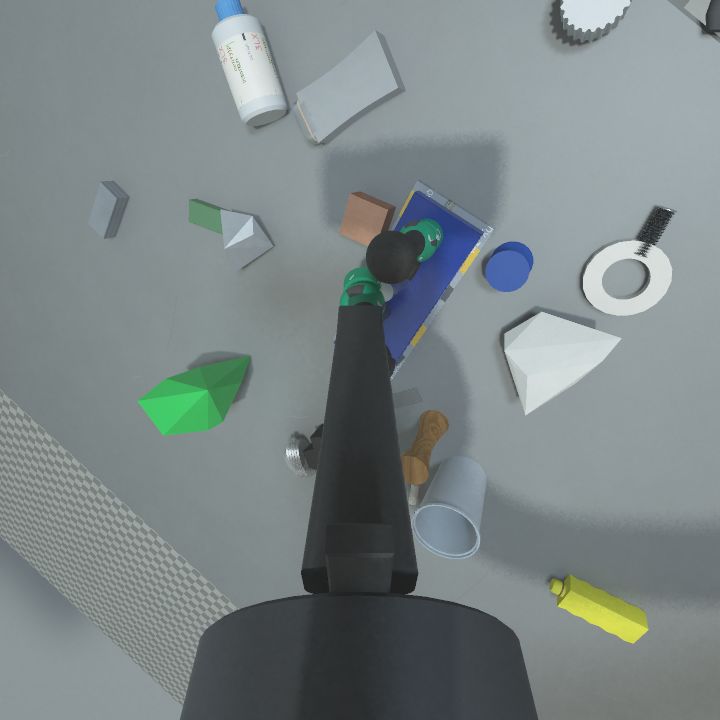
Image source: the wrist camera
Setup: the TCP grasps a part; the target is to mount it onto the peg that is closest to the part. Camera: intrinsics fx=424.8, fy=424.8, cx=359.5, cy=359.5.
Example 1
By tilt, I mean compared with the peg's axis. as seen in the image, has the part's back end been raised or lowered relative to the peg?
it's been lowered.
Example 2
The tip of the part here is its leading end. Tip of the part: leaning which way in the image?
Left
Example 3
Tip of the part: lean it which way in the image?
Right
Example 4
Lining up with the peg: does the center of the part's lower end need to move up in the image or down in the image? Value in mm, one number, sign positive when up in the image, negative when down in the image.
-8.1
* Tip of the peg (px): (383, 291)
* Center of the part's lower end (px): (362, 283)
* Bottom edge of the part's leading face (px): (362, 299)
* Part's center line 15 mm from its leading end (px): (362, 298)
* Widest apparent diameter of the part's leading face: 37 px
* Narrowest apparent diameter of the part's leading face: 32 px
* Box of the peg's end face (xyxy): [373, 280, 393, 301]
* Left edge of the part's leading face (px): (343, 285)
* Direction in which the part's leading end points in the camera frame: [0.00, -0.66, 0.75]
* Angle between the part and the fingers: 0.0°
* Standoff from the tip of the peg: 16.0 mm
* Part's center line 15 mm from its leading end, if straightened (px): (351, 290)
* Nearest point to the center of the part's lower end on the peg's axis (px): (373, 299)
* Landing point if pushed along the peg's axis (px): (373, 276)
